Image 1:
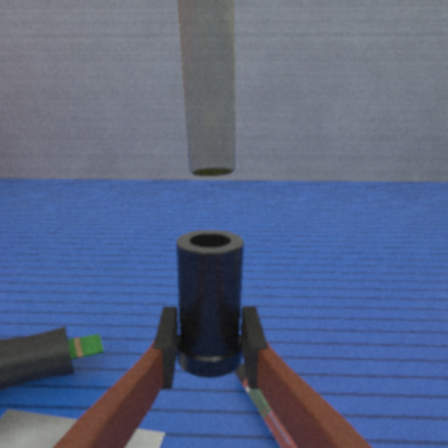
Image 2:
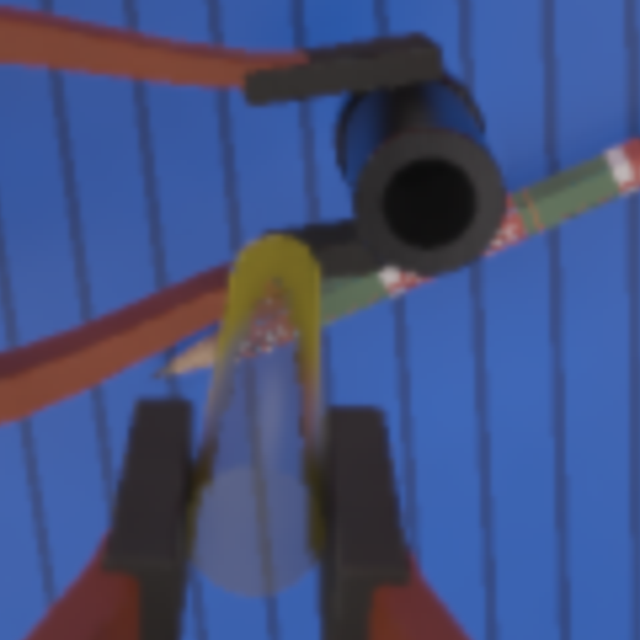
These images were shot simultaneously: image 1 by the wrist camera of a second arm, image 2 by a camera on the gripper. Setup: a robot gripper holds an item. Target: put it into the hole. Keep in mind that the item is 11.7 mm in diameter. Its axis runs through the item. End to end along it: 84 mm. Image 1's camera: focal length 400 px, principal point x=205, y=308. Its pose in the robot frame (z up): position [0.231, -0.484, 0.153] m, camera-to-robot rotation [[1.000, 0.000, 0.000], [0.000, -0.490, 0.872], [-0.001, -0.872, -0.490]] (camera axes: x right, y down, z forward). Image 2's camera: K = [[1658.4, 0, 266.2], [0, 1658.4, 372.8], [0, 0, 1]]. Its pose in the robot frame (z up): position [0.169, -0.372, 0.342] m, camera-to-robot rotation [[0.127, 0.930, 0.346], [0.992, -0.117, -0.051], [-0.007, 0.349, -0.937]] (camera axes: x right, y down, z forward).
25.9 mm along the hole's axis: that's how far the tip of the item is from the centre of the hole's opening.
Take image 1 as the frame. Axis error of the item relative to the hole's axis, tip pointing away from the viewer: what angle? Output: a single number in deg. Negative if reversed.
1

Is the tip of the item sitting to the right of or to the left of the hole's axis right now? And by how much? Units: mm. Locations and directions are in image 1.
right, 0.6 mm

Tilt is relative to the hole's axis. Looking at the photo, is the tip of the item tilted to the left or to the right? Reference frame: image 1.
To the right.

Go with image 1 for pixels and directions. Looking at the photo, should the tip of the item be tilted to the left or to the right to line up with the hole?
To the left.

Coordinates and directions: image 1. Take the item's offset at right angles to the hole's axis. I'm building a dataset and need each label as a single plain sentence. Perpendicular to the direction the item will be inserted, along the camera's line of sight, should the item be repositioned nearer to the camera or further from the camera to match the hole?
It should be repositioned further from the camera.

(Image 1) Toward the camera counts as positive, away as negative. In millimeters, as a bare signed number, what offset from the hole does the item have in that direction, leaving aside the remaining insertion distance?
22.3
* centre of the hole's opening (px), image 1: x=210, y=240
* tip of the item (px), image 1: x=212, y=171
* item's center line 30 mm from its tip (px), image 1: x=206, y=25
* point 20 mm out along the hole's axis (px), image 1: x=210, y=177
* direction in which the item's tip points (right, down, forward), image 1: [0.05, 0.86, 0.50]
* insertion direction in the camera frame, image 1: [0.00, 0.87, 0.49]
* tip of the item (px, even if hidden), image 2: x=275, y=276
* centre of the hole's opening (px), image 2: x=429, y=203
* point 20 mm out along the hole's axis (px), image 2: x=441, y=241
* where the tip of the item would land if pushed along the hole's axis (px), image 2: x=276, y=224
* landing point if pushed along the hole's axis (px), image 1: x=211, y=267
